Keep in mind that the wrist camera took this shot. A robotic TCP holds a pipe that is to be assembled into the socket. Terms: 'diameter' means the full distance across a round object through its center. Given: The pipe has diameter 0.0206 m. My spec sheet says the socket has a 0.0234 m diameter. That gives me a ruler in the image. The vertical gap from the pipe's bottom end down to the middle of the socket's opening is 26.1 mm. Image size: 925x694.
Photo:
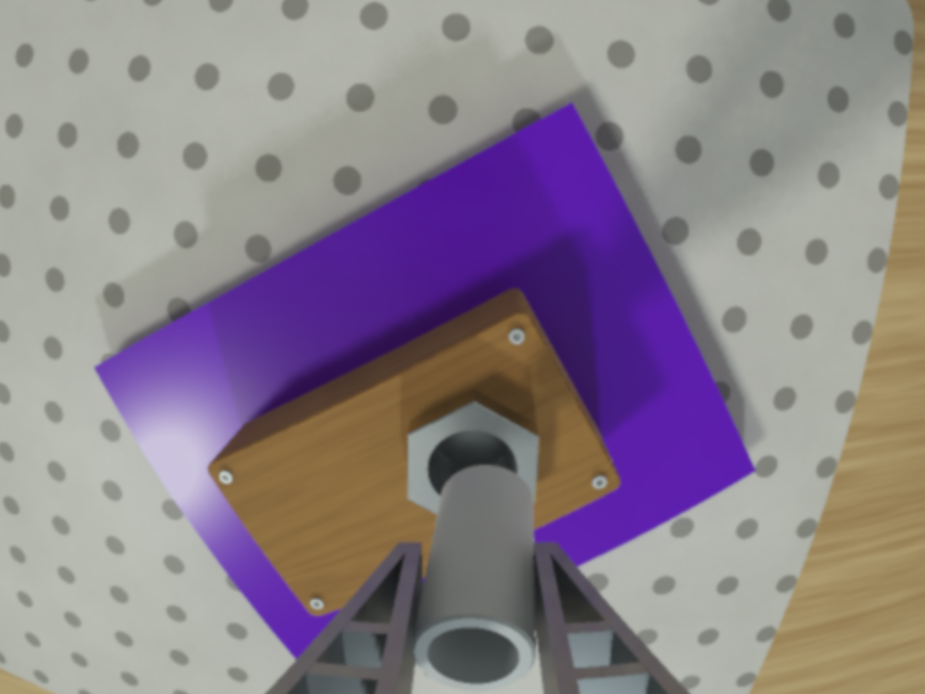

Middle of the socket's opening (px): [472, 470]
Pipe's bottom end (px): [486, 502]
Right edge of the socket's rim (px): [517, 470]
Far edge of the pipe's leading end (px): [486, 537]
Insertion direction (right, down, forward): [0.00, -0.03, 1.00]
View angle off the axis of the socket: 26.2°
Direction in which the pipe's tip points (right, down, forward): [0.06, -0.15, 0.99]
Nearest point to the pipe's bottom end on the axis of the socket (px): [471, 520]
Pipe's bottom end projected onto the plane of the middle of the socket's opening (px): [485, 454]
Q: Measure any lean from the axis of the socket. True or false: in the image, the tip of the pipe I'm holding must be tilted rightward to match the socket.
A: False
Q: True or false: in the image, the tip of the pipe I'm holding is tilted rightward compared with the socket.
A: True
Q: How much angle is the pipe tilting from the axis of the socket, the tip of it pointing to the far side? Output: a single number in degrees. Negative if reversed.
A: -6.6
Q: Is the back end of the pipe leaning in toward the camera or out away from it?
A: away
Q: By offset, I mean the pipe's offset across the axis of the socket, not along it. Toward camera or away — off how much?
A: 4.6 mm toward the camera.
